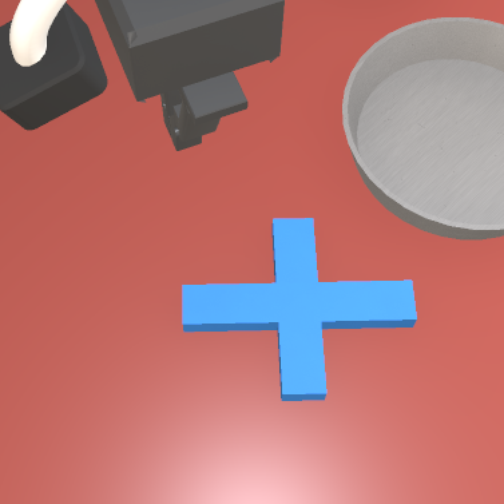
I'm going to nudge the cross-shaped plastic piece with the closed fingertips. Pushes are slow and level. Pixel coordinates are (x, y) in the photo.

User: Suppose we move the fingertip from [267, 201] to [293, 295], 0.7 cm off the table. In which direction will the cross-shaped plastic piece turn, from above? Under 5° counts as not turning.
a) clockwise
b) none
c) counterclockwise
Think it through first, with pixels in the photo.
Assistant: In the photo, it goes mostly down.
The center of mass is at [297, 306].
The push's line passes through the center of mass.
Pushing down, through the center of mass, slides it with almost no turn.
Answer: b
